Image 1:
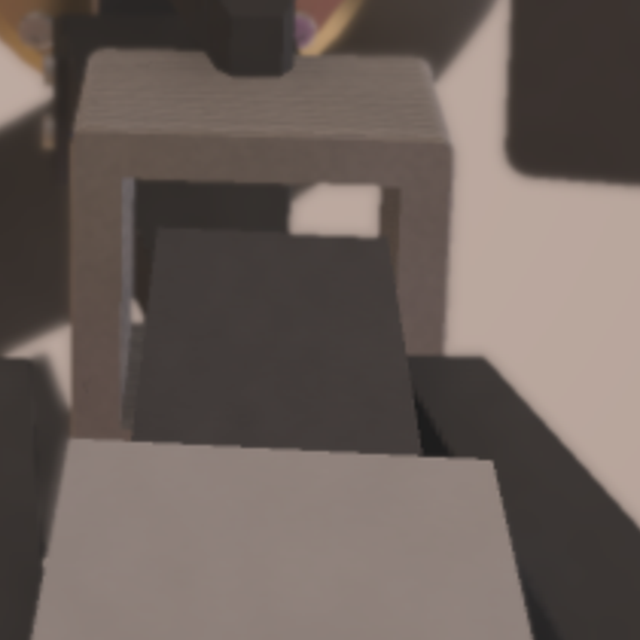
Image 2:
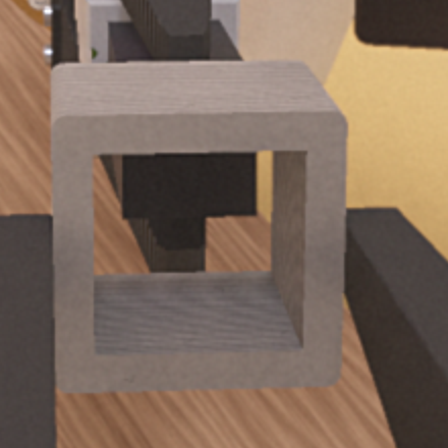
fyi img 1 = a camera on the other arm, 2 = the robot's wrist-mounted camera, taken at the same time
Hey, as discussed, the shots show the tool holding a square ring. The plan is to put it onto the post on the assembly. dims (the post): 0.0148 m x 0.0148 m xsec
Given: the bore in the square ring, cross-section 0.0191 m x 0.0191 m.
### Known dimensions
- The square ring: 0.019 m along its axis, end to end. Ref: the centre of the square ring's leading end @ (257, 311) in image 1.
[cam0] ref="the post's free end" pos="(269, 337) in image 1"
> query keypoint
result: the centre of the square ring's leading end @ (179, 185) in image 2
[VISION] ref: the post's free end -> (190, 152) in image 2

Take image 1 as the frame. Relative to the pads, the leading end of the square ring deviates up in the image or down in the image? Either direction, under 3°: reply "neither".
neither
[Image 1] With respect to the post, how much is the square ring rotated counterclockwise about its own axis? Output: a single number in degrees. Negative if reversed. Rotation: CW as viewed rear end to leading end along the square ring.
0.0
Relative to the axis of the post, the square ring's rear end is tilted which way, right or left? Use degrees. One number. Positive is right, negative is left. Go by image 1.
-0.6
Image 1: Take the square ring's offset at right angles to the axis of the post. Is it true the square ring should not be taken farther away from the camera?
Yes
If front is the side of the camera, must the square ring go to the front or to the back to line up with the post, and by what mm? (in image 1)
To the front, 2 mm.
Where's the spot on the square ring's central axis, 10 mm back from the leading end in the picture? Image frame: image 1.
(256, 257)
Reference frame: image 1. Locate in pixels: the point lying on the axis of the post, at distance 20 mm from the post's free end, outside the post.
(267, 226)
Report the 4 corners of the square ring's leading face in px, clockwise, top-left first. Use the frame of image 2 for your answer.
(50, 63), (309, 58), (304, 302), (53, 308)
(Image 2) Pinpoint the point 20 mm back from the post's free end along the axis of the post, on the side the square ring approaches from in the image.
(211, 214)
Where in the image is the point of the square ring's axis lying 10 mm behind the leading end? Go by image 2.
(189, 219)
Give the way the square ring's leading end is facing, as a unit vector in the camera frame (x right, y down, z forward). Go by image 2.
[-0.04, -0.19, 0.98]
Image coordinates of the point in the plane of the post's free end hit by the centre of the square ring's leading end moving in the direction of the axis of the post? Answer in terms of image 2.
(172, 159)
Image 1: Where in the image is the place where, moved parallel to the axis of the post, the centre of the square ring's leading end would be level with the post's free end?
(257, 365)
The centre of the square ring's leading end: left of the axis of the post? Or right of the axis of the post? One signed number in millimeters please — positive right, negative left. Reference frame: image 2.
-2
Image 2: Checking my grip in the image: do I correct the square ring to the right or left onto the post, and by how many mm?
Right, 2 mm
